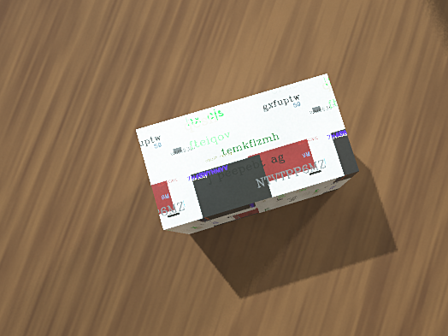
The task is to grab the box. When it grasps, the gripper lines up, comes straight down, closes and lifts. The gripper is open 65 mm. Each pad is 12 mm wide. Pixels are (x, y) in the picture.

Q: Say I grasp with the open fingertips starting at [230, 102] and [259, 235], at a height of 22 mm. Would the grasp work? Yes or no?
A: Yes
